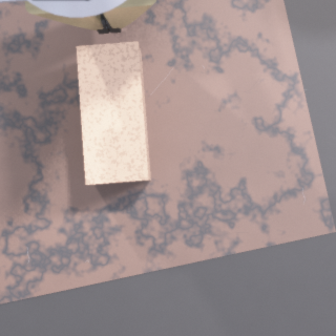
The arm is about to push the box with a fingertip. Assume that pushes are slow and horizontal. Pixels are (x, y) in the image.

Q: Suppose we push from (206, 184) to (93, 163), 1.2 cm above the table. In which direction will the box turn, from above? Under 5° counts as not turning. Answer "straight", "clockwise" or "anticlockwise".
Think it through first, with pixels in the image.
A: In the image, it goes mostly left.
The center of mass is at (115, 116).
The push's line passes below the center of mass.
Pushing left, below the center of mass, turns it clockwise.
Answer: clockwise
